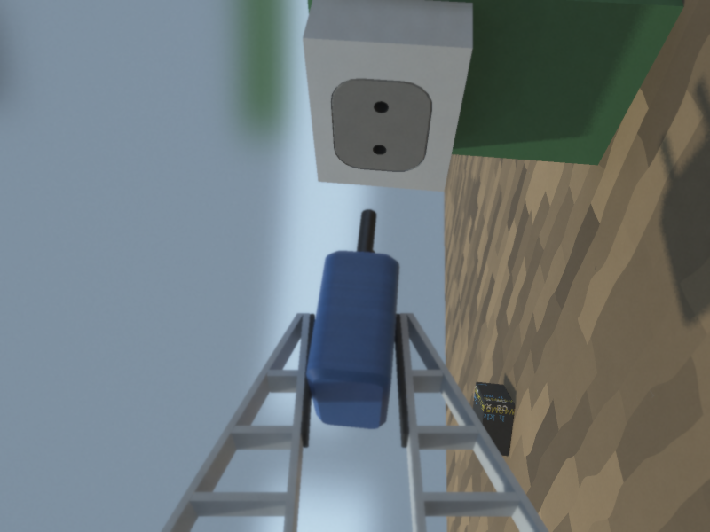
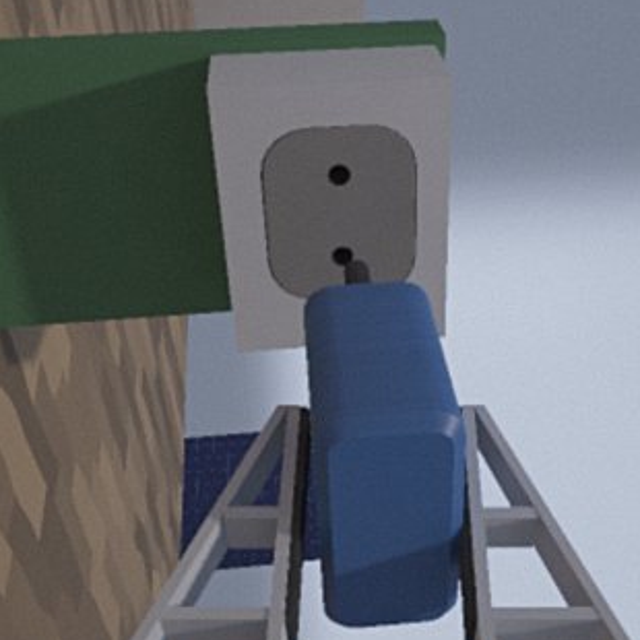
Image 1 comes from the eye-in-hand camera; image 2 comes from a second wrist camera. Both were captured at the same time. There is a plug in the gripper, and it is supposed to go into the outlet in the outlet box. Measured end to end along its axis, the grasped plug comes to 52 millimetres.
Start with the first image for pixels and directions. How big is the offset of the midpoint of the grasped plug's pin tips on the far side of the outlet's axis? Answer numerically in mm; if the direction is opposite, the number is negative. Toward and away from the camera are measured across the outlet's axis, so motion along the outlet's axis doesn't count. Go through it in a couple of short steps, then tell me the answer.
The first image: tip at x=368, y=233, outlet at x=380, y=129
The second image: tip at x=357, y=316, outlet at x=341, y=216
Let g be the gap along the axis, d the offset away from the first image's camera, and s the offset to the right in the first image
s ≈ 0.4 mm
In the first image it looks 29.7 mm out along the axis: 0.69 g + 0.72 d = 29.7
In the second image it looks 17.5 mm out along the axis: 0.45 g - 0.88 d - 0.17 s = 17.5
Solving: g = 41.7 mm, d = 1.3 mm
Final answer: 1.3
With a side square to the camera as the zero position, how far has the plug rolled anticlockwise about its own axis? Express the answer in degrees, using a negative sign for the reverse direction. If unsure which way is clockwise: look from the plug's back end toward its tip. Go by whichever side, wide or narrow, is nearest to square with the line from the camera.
3
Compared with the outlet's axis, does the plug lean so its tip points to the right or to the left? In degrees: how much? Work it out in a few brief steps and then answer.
Tip at x=368, y=233
50 mm back along its center line: x=350, y=397
If it were straight, that would be at x=348, y=398
The difference has a component of 1.7 px to the right
At about 4.09 px/mm, that's 1.7 / 4.09 = 0.4 mm
Its back end leans asin(0.4 / 50) = 0° that way
Final answer: 0 deg
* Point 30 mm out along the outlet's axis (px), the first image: x=371, y=199
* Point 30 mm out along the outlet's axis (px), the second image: x=353, y=288
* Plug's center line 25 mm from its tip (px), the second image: x=371, y=405
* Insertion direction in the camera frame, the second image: [-0.11, -0.53, 0.84]
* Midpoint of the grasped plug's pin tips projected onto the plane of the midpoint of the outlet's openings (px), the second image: x=339, y=211
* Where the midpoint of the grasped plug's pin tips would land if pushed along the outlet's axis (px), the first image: x=381, y=132
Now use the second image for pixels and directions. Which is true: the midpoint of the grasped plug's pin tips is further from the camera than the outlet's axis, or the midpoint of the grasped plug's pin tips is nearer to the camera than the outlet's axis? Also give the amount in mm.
1.3 mm nearer
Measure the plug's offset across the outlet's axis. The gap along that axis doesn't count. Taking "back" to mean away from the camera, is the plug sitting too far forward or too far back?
too far forward
